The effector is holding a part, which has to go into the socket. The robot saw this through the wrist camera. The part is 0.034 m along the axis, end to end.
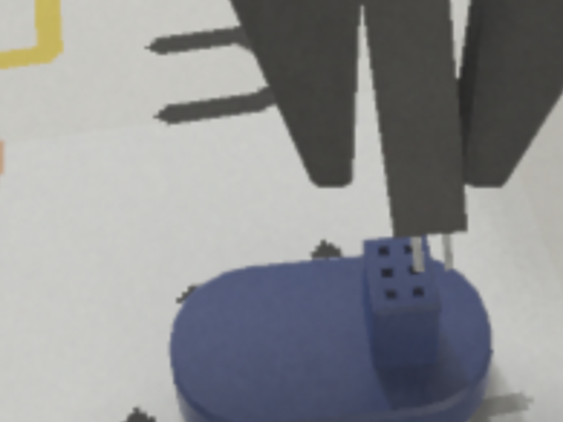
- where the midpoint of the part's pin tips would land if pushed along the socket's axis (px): (427, 309)
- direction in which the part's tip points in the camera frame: [0.13, 0.72, 0.68]
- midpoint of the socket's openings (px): (400, 270)

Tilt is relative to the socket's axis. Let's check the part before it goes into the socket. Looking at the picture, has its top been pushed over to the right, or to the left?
Left

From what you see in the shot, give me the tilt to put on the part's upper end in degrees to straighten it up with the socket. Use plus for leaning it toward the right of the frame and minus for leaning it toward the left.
6°
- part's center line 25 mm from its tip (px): (409, 25)
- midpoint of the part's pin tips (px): (432, 244)

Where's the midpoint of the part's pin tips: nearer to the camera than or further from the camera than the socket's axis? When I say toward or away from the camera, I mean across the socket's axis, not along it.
nearer

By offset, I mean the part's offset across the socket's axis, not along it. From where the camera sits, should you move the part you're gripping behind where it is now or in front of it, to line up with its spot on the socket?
Behind

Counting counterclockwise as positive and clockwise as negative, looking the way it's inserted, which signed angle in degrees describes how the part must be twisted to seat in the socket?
5°

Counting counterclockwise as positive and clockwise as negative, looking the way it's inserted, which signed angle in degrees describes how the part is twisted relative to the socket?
-5°

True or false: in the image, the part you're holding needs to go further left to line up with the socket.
True

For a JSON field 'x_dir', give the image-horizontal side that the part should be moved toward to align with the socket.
left
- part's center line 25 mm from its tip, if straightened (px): (446, 31)

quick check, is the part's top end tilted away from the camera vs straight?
yes

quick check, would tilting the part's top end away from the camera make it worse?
yes
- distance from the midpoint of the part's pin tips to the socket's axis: 5 mm
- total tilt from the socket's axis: 6°
